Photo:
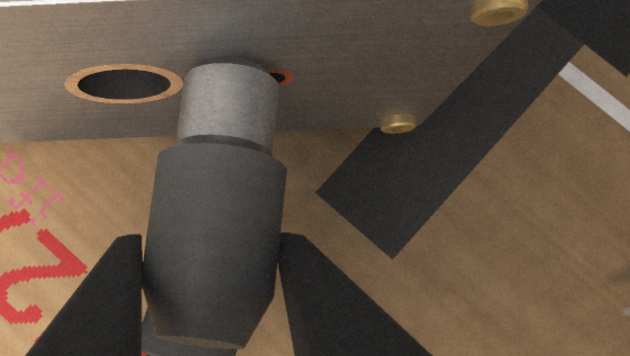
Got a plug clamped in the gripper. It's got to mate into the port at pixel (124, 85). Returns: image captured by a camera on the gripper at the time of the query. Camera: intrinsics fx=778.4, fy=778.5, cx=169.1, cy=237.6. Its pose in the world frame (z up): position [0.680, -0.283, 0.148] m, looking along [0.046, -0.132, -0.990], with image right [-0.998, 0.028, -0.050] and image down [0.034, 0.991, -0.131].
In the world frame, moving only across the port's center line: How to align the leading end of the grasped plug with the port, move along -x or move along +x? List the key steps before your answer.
Move right ≈ -15.8 mm, along [-1.00, 0.00, -0.03]
Move to the far side ≈ 7.1 mm, along [0.03, 0.00, -1.00]
x: -15.8 × -1.0 + 7.1 × 0.03 = 16.0 mm
Final answer: +x
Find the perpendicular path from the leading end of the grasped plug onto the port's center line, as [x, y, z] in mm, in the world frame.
[16.0, 0.0, -6.6]
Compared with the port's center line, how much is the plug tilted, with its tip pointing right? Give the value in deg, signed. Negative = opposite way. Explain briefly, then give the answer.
Tip at (233, 71)
30 mm back along its center line: (207, 281)
If it were straight, that would be at (241, 285)
The difference has a component of 34.9 px left
At about 7.49 px/mm, that's 34.9 / 7.49 = 4.7 mm
Its rear end leans asin(4.7 / 30) = 9° that way, so its tip points right
Final answer: +9
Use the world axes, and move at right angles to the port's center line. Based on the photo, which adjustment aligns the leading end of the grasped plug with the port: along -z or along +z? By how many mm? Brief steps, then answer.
Move right ≈ -15.8 mm, along [-1.00, 0.00, -0.03]
Move to the far side ≈ 7.1 mm, along [0.03, 0.00, -1.00]
z: -15.8 × -0.03 + 7.1 × -1.0 = -6.6 mm
Final answer: -z, 6.6 mm
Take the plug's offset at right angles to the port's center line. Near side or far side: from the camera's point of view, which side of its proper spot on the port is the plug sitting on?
Near side
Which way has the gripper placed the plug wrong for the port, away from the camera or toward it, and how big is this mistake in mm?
Toward the camera, 7.1 mm.
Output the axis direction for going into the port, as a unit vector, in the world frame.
[0.00, -1.00, 0.00]
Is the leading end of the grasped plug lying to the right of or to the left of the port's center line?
right
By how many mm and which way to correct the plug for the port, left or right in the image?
15.8 mm left
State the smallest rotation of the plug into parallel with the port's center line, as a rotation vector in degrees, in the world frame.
[-5, 0, 9]
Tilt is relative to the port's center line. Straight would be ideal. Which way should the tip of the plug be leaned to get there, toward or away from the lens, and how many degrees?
Toward the lens, 5°
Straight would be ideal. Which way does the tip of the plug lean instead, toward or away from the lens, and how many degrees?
Away from the lens, 5°
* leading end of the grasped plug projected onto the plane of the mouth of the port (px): (232, 64)
